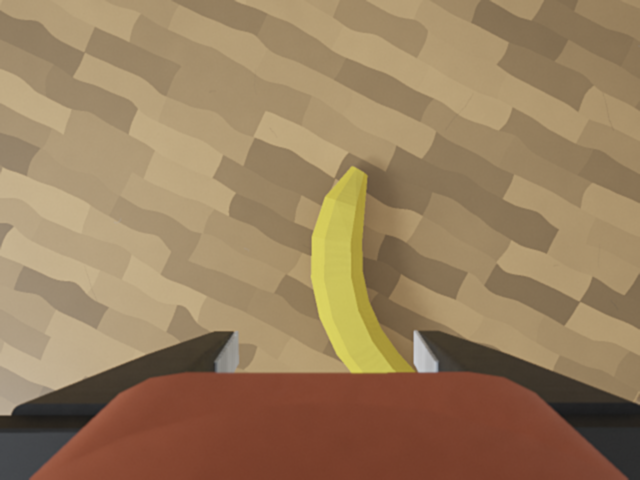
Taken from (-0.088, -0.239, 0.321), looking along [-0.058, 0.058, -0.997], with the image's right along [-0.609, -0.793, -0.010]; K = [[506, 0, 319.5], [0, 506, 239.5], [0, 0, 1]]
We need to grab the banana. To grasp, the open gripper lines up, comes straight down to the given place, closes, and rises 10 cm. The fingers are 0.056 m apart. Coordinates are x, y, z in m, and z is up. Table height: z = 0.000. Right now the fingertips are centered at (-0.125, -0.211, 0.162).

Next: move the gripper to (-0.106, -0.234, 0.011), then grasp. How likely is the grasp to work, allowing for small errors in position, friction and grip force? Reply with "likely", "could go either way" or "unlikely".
could go either way
